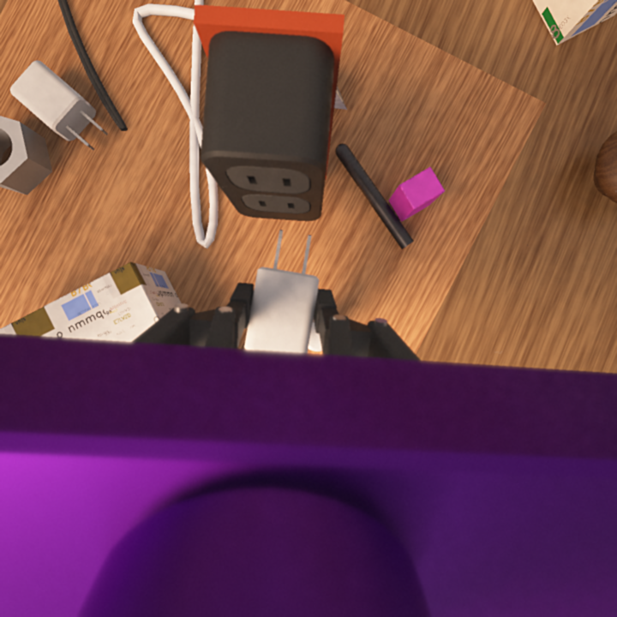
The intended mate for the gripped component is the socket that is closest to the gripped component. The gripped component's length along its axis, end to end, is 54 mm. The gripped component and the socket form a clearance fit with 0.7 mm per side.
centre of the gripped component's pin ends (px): (295, 233)
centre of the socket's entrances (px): (276, 204)
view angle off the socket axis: 73°
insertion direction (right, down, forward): [0.07, -1.00, 0.01]
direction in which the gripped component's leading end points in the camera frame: [0.16, -0.99, 0.05]
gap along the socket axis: 12 mm
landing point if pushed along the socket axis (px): (297, 207)

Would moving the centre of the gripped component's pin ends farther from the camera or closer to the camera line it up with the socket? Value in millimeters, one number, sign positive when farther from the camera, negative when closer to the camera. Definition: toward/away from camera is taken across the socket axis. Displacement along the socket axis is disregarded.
-1

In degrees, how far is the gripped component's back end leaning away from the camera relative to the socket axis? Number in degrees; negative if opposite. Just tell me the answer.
-2

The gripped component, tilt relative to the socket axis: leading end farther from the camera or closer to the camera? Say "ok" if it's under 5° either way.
ok

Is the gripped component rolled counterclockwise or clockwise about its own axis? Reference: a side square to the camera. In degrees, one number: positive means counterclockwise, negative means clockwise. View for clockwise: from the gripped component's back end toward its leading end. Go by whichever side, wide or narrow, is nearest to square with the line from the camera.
0

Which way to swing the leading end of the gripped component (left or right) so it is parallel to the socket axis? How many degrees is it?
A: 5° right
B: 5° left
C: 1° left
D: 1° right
B

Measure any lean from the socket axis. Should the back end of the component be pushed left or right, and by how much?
Right, 5°

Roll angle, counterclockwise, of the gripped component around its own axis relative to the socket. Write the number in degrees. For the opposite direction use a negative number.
-4
